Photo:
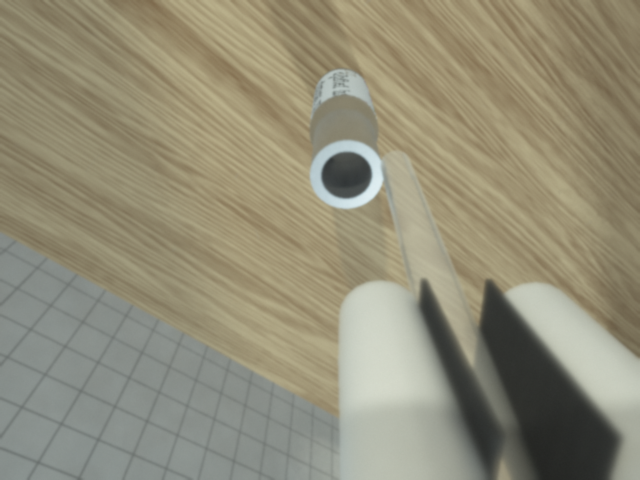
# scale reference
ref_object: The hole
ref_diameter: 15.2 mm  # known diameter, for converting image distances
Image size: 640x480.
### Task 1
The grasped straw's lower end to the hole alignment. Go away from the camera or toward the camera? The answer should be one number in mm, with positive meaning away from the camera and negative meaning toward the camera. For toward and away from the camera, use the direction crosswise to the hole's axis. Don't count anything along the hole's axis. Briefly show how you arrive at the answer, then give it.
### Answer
Leading end at (395, 164), hole at (346, 175)
Gap along the axis ≈ 6.4 mm
Pushed straight in, it lands at (392, 156)
Its miss has a component of 10.4 px toward the camera
Scale that way ≈ 3.21 px/mm
Offset = 10.4 / 3.21 = 3.2 mm
Answer: 3.2

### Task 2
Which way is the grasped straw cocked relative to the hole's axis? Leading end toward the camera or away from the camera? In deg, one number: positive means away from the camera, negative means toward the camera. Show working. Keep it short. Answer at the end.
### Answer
Leading end at (395, 164)
50 mm back along its center line: (430, 275)
If it were straight, that would be at (430, 275)
The difference has a component of 0.2 px away from the camera
At about 4.54 px/mm, that's 0.2 / 4.54 = 0.0 mm
Its back end leans asin(0.0 / 50) = 0° that way
Answer: 0

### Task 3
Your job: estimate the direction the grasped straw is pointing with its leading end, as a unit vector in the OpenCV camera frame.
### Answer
[0.02, -0.53, 0.84]

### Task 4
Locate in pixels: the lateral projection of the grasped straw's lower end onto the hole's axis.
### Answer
(347, 185)
